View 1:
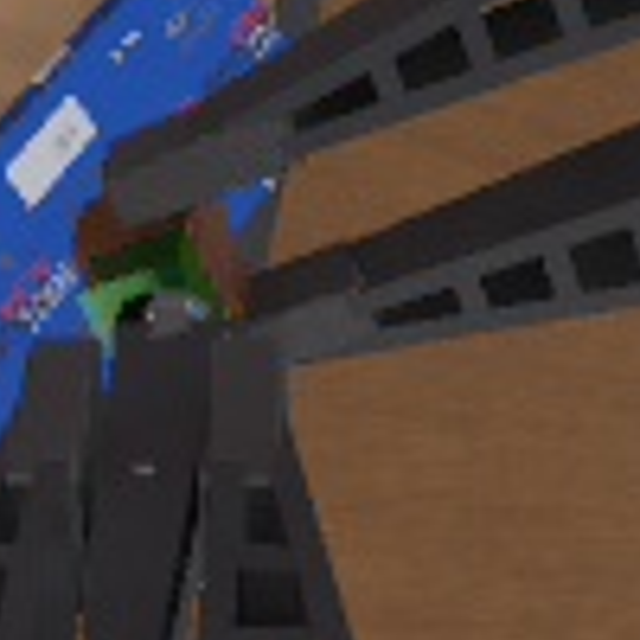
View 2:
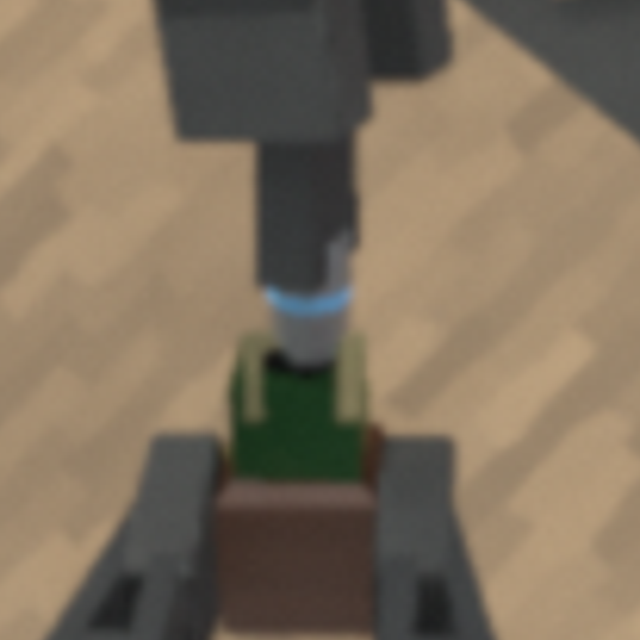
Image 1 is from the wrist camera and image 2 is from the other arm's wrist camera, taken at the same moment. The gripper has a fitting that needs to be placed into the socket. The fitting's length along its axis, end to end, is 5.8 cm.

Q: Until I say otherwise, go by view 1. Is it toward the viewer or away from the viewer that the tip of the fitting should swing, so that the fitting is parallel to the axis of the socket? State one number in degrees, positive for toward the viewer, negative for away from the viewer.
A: 0

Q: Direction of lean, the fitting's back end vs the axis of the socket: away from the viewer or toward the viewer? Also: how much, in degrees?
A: 0°

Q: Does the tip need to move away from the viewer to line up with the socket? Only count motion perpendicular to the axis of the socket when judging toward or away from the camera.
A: Yes

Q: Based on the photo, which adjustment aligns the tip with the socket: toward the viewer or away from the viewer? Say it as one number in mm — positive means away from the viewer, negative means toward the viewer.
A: 3
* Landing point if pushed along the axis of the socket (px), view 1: [181, 298]
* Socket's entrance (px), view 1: [149, 323]
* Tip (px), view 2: [310, 353]
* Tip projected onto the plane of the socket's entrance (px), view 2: [311, 381]
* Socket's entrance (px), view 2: [299, 359]
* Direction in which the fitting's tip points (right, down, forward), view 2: [-0.02, 0.85, 0.53]
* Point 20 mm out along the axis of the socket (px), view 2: [293, 130]
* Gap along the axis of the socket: 3 mm
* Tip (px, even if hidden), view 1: [179, 309]
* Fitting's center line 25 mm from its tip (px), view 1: [158, 435]
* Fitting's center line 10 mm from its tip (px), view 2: [308, 238]

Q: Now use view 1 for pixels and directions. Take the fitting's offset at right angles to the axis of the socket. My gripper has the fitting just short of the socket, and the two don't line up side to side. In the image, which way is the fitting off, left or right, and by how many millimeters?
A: Right, 3 mm

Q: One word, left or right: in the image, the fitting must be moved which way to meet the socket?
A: left
